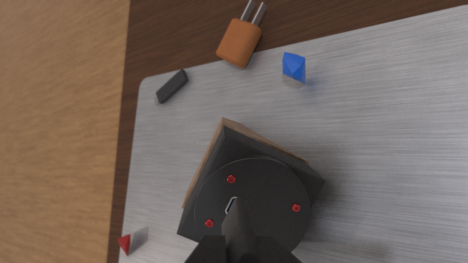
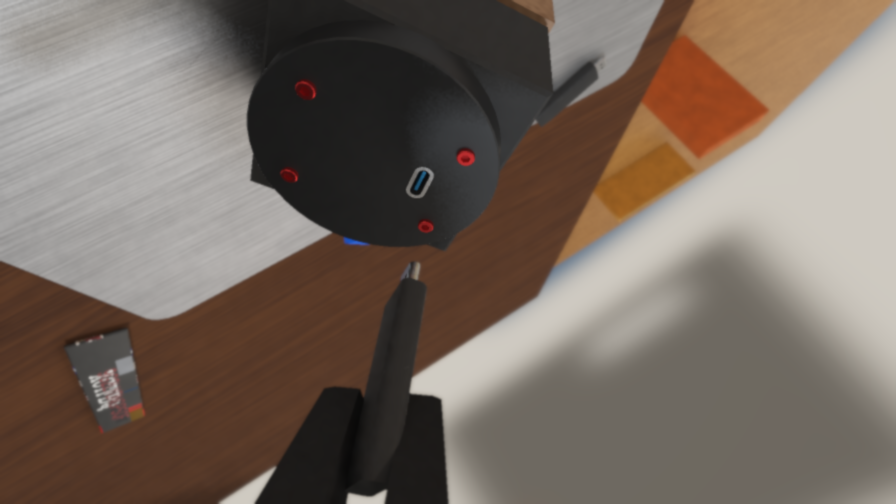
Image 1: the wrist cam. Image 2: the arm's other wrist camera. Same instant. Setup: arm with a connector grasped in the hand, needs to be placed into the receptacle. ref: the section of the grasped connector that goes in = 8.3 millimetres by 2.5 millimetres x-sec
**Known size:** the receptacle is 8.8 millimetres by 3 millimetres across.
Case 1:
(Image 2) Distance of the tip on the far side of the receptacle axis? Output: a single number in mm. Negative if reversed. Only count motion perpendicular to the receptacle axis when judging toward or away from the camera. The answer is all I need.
+8
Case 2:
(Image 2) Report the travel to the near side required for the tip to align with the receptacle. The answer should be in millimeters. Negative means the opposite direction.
+8
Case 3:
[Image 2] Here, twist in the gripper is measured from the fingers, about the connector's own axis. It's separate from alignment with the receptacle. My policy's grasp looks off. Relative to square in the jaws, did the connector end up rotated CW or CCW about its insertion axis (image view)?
CW
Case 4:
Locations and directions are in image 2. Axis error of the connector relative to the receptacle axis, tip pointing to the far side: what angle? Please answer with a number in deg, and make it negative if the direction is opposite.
-1
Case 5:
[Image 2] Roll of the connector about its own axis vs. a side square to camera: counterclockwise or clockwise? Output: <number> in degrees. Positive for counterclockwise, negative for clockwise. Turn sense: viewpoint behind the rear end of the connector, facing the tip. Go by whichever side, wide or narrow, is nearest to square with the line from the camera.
-14
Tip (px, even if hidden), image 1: (233, 207)
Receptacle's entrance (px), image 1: (232, 206)
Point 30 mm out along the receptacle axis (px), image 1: (235, 236)
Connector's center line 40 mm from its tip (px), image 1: (239, 261)
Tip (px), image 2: (410, 270)
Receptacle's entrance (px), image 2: (419, 183)
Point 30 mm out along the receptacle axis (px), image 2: (397, 279)
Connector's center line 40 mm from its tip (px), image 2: (374, 450)
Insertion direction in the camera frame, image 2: [0.11, -0.76, 0.65]
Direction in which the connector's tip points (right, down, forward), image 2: [0.11, -0.77, 0.63]
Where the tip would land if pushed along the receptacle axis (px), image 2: (423, 208)
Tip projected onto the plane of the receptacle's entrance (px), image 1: (231, 189)
